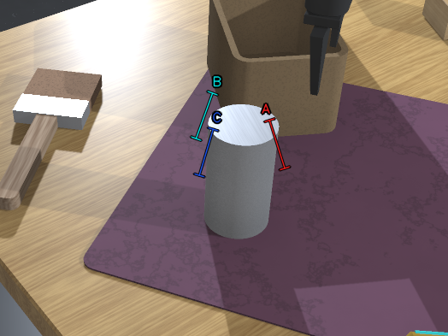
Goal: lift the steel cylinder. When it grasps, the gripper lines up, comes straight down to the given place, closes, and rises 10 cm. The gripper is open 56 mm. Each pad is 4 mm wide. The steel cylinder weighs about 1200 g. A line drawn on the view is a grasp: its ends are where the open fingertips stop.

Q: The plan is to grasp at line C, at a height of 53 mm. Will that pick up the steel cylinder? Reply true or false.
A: false
